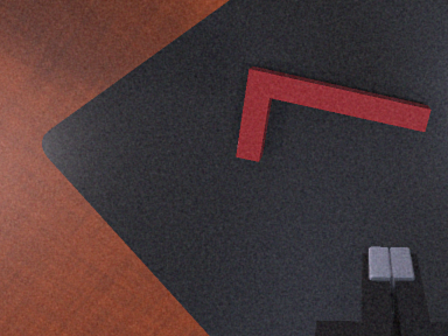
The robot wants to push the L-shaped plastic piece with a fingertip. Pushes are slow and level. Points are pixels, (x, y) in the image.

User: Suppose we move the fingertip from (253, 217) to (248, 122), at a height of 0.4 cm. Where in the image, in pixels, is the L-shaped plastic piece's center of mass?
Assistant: (316, 106)

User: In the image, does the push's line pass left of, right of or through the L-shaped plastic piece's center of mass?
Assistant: Left of it

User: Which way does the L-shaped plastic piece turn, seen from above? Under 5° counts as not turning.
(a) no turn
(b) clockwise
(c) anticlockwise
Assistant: b
